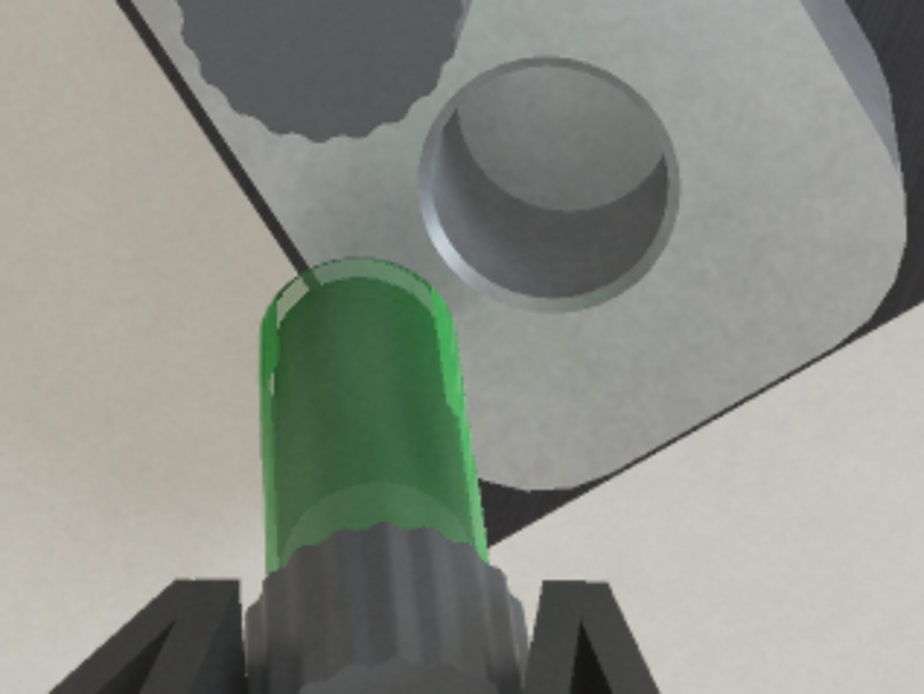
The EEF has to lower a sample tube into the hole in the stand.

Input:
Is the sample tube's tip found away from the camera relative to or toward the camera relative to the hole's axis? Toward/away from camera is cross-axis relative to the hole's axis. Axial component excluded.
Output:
away
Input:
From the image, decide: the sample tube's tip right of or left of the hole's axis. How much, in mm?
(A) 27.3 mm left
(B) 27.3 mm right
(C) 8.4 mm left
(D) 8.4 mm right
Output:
C
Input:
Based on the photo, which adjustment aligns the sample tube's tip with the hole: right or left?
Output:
right
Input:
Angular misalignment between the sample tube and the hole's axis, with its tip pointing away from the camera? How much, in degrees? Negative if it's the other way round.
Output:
-7
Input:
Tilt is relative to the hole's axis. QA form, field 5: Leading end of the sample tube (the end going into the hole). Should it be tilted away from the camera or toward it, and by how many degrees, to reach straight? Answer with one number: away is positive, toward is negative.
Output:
7°
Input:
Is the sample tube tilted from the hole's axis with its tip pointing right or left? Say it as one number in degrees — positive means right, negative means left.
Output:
-10
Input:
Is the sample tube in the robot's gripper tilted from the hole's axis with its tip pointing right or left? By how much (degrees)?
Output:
left, 10 degrees
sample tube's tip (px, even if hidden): (357, 340)
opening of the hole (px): (549, 187)
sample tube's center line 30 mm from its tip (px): (381, 610)
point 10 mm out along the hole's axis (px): (539, 233)
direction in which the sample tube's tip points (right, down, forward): [-0.13, -0.56, 0.82]
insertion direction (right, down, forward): [0.01, -0.41, 0.91]
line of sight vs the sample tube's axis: 27 degrees
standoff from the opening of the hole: 7.0 mm
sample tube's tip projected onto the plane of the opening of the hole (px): (369, 304)
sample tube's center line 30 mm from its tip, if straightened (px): (294, 522)
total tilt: 13 degrees
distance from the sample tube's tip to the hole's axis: 13.1 mm
